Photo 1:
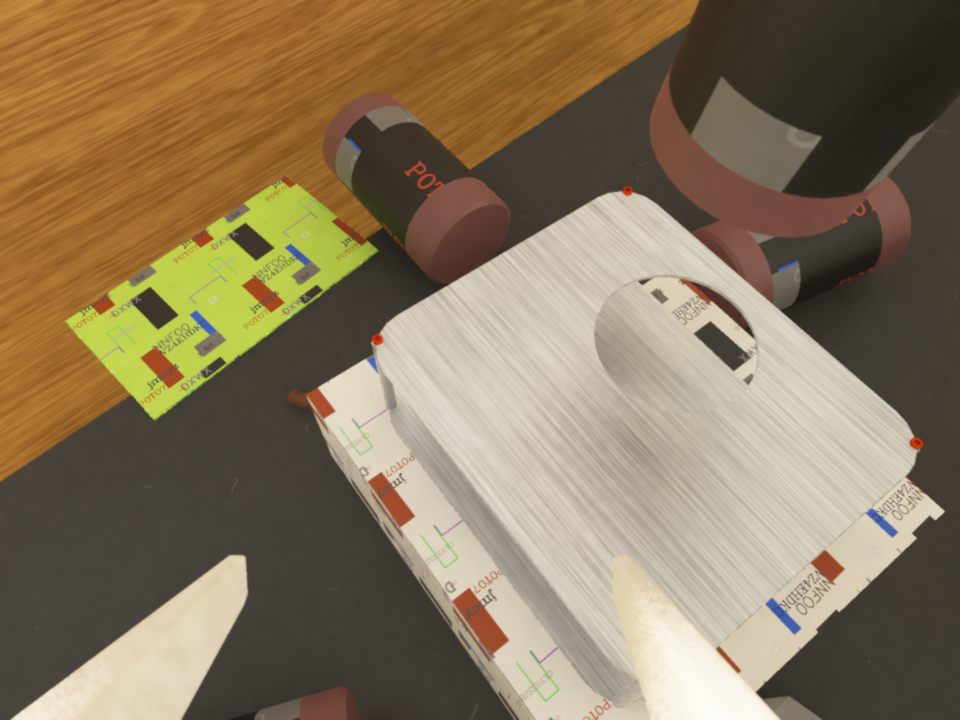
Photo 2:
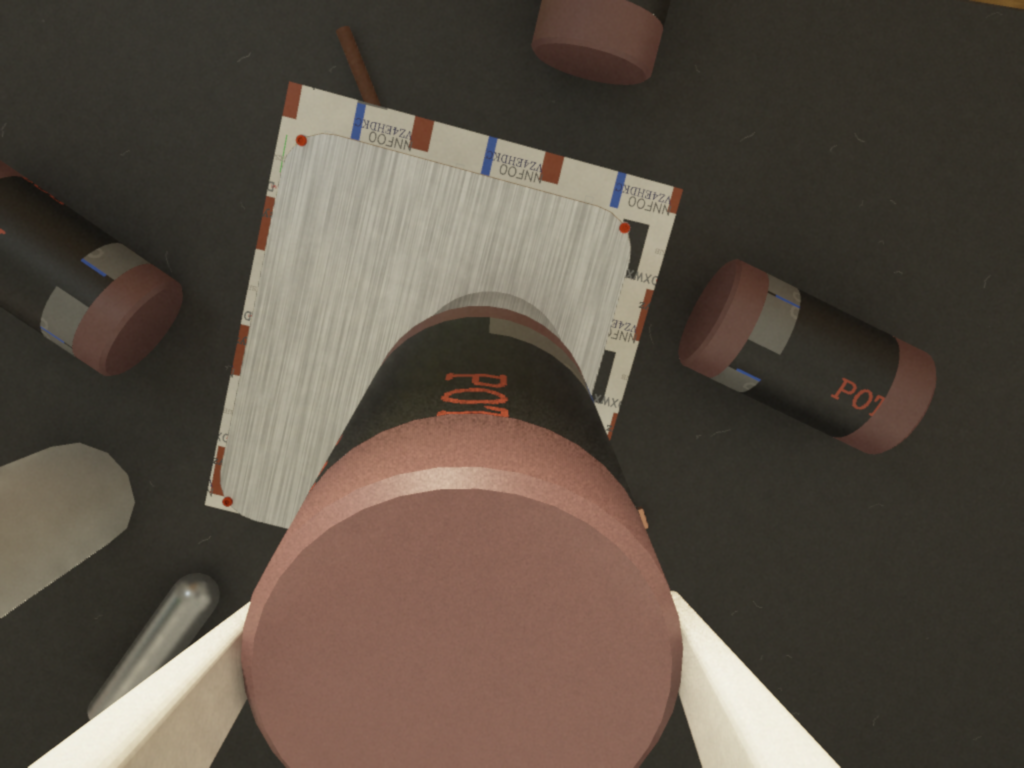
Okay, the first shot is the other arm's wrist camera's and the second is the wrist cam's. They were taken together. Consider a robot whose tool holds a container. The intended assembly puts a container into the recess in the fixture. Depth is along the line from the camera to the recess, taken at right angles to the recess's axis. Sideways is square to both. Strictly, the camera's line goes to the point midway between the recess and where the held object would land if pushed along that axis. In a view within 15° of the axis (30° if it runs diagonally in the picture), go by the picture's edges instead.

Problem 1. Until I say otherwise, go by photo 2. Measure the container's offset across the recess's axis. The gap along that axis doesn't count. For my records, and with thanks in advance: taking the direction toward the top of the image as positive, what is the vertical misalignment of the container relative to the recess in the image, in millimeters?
+1.3 mm
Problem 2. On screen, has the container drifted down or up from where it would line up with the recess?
Up
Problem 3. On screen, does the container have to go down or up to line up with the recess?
Down
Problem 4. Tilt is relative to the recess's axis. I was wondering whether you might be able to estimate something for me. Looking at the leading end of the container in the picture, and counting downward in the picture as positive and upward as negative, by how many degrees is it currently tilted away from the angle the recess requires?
-7°
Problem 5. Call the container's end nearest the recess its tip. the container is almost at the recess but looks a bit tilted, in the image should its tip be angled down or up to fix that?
its tip should be angled down.
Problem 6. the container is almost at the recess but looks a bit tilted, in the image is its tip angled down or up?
its tip is angled up.
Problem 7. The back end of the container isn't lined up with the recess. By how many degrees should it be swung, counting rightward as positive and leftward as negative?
-2°
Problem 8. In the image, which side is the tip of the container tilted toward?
Left
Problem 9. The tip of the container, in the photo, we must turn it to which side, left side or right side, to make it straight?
right
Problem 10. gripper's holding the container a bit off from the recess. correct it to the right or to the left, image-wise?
to the left
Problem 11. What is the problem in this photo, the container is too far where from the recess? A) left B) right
B
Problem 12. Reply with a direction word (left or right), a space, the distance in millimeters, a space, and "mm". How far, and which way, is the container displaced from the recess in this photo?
right 1.5 mm
